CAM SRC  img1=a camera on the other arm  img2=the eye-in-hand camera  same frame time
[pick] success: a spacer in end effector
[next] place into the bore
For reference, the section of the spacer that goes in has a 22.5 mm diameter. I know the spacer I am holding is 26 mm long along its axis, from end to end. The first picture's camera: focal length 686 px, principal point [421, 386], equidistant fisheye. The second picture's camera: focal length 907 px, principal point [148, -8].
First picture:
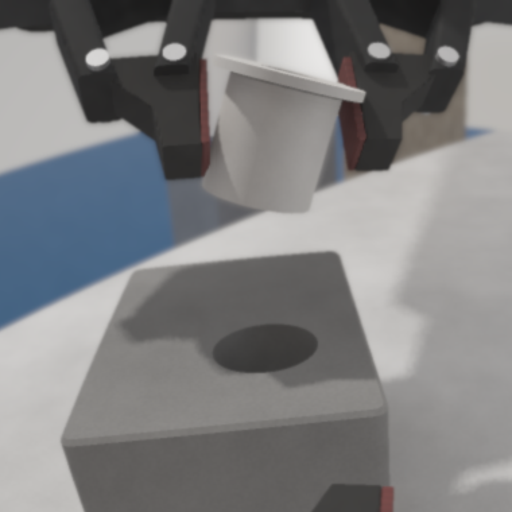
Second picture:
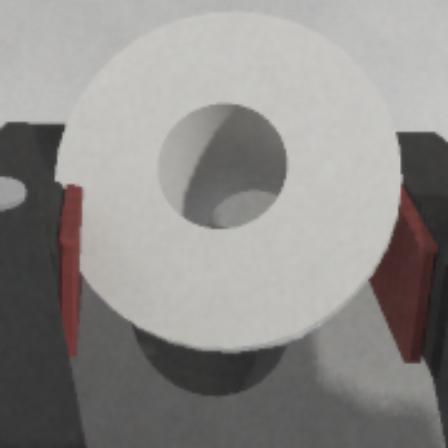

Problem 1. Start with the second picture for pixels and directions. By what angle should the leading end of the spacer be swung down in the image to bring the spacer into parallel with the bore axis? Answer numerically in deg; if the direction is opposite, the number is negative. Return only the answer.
-1
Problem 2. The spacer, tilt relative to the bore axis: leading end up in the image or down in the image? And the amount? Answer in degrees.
Down, 1 degree
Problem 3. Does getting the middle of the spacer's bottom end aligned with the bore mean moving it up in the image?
No
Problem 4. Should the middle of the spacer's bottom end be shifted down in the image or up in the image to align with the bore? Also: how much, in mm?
Down, 1 mm
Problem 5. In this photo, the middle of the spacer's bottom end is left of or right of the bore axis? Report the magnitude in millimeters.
Left, 1 mm
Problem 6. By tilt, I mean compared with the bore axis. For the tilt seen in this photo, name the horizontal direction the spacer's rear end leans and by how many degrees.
Left, 18°
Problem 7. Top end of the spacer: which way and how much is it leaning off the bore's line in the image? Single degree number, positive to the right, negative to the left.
-18°
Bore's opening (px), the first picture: [265, 346]
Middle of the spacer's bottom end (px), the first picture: [256, 195]
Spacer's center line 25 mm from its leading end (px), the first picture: [289, 74]
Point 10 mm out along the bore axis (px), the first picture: [260, 305]
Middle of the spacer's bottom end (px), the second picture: [254, 240]
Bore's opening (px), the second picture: [211, 307]
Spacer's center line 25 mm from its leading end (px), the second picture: [222, 166]
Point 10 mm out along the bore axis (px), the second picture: [224, 292]
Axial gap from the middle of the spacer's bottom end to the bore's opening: 34 mm
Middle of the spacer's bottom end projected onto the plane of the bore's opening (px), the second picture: [205, 301]
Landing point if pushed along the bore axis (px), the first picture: [269, 347]
